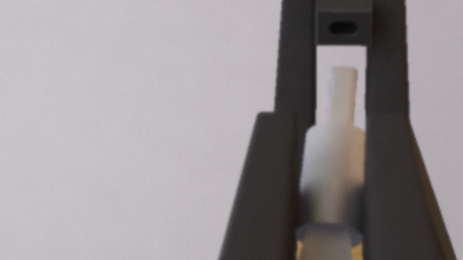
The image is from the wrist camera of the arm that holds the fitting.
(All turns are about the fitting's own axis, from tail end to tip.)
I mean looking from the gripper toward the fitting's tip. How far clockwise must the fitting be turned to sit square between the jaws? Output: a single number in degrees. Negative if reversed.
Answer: 0.5
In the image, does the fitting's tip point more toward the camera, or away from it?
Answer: Away
